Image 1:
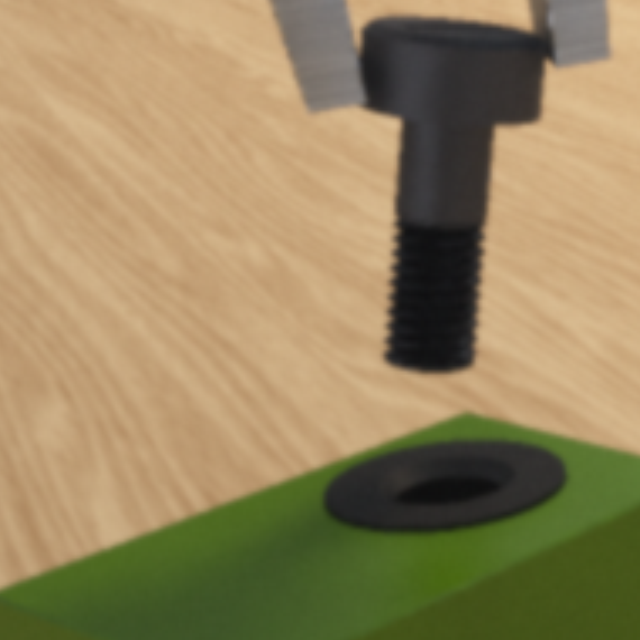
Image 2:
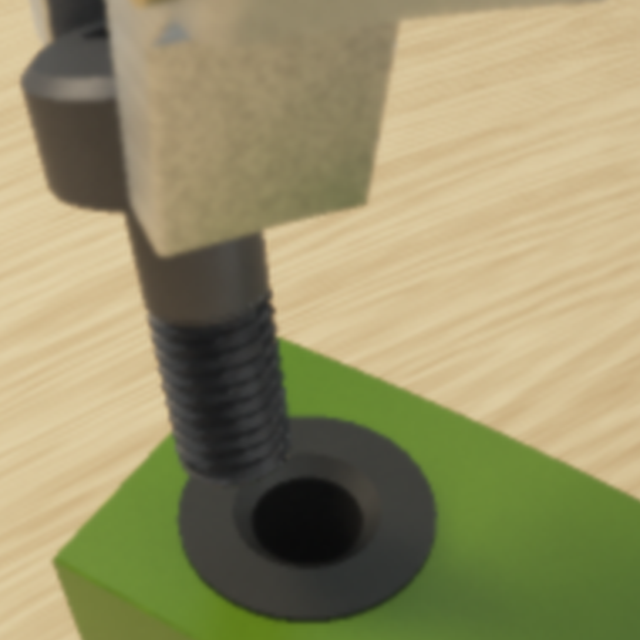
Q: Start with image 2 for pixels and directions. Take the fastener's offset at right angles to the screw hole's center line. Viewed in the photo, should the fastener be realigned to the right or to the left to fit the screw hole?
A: Right
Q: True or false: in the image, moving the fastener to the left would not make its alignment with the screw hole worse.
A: False
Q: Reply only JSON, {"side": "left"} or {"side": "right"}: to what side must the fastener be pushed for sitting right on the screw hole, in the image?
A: {"side": "right"}
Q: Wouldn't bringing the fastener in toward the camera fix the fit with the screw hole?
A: No
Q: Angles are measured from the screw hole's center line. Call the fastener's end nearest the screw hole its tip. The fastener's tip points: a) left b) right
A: b
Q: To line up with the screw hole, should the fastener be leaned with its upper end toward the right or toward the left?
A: Its upper end should be leaned toward the right.
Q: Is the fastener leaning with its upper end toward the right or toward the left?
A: Its upper end is leaning toward the left.
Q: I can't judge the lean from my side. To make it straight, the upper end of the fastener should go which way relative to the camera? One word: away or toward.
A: toward
